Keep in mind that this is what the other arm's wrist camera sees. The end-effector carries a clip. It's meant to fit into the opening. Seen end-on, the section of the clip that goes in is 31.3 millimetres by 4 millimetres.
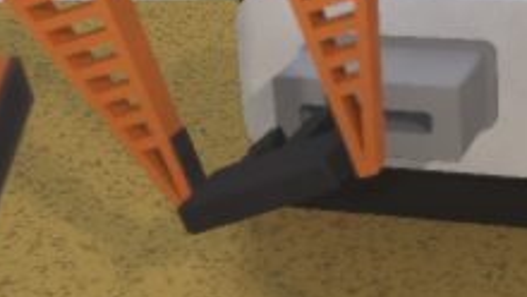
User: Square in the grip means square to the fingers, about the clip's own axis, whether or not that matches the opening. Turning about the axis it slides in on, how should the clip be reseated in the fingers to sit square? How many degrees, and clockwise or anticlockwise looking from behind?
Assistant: 3 degrees clockwise

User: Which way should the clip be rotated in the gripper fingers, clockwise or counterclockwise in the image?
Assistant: Clockwise

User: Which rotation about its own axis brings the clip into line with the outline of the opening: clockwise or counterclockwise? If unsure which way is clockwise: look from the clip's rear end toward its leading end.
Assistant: clockwise

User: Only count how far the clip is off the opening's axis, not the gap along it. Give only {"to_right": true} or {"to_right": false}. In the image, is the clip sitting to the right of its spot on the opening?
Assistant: {"to_right": false}

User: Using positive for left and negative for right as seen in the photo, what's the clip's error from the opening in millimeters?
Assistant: +8.1 mm

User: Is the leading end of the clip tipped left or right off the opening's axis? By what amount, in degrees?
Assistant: 3° left

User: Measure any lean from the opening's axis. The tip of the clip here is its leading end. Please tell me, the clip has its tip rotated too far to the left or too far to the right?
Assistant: Too far to the left.

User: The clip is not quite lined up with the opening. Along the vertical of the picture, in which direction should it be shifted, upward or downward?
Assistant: Downward
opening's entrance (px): [365, 118]
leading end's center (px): [324, 119]
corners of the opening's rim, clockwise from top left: [299, 103], [431, 112], [432, 134], [301, 125]
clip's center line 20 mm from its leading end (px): [295, 152]
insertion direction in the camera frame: [0.26, -0.30, 0.92]
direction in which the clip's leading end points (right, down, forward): [0.22, -0.30, 0.93]
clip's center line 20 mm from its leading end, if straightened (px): [291, 152]
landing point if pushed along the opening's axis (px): [332, 112]
